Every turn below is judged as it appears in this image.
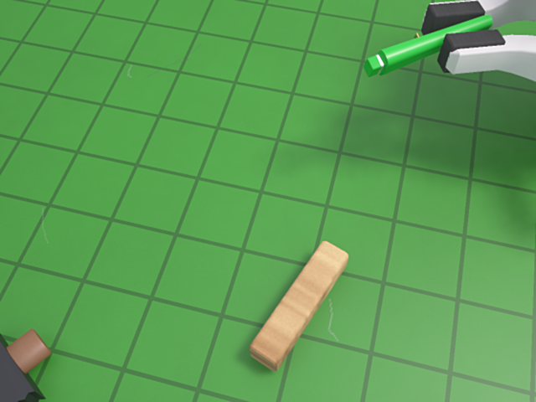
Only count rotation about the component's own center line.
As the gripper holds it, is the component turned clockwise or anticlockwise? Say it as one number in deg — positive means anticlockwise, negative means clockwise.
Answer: -25

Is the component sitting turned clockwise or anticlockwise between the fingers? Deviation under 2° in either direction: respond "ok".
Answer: clockwise
